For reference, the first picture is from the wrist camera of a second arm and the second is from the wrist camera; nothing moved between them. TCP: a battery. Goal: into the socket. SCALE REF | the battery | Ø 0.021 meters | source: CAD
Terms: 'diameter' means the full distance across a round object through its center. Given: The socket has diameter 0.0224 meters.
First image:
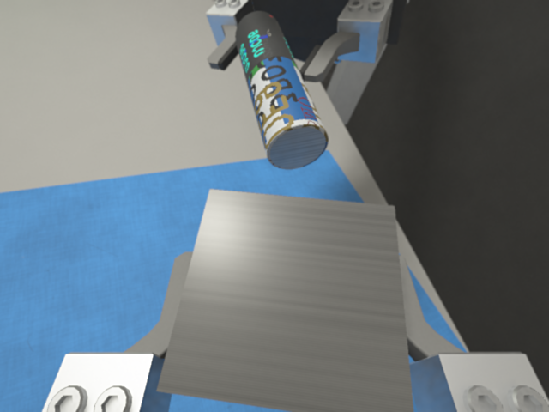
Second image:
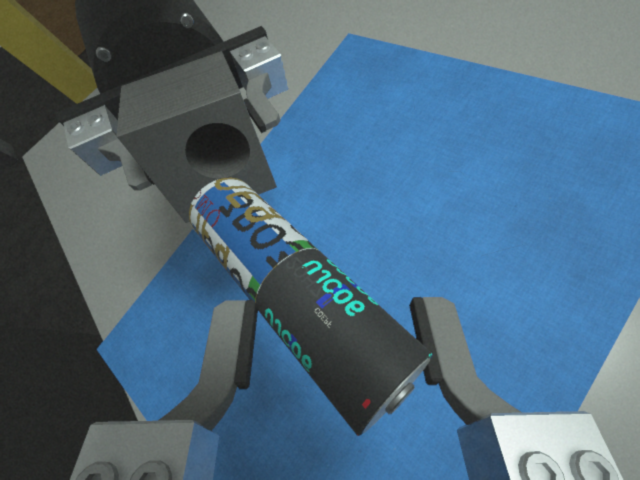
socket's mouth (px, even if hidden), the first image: [277, 225]
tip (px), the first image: [298, 149]
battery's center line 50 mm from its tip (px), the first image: [266, 61]
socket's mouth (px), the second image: [218, 152]
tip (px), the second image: [222, 208]
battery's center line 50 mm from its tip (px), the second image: [329, 322]
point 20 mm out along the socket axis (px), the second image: [228, 185]
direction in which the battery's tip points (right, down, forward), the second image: [-0.64, -0.57, 0.51]
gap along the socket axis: 27.9 mm
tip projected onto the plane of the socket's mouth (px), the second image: [210, 158]
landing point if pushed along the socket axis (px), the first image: [290, 227]
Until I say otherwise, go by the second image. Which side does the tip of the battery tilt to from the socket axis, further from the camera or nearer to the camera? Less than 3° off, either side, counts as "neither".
neither
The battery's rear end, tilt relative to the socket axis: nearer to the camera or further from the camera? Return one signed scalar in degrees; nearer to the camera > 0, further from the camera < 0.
1
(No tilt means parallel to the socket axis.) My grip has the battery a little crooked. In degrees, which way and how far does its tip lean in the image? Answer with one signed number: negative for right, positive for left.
20°
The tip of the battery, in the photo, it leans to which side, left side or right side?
left
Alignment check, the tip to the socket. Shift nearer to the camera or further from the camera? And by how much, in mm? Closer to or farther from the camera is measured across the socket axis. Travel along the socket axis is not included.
nearer, 1.7 mm
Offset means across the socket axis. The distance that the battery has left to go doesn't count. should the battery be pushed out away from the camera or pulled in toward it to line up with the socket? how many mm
pulled in toward the camera, 1.7 mm
